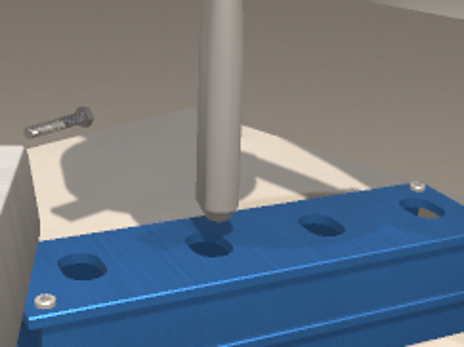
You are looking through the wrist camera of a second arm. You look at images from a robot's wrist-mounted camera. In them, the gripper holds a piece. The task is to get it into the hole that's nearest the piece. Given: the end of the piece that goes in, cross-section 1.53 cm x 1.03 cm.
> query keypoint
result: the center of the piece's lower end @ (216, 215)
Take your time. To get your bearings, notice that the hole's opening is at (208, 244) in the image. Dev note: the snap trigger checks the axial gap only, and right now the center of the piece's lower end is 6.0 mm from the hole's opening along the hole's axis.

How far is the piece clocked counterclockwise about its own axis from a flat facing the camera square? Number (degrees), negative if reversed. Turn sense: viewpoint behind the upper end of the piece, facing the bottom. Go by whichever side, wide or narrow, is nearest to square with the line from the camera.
20.7
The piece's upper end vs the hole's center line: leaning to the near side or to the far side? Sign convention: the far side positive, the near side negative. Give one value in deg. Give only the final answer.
0.0
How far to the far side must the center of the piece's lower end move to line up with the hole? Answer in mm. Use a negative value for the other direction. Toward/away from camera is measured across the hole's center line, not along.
-6.8
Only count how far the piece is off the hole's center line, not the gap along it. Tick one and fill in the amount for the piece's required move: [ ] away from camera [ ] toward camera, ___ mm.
Toward camera, 6.8 mm
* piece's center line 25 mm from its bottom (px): (219, 132)
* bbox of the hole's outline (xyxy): [184, 232, 233, 257]
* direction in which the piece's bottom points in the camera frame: [-0.04, 0.94, 0.34]
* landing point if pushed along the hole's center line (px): (216, 234)
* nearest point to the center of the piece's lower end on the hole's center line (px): (209, 224)
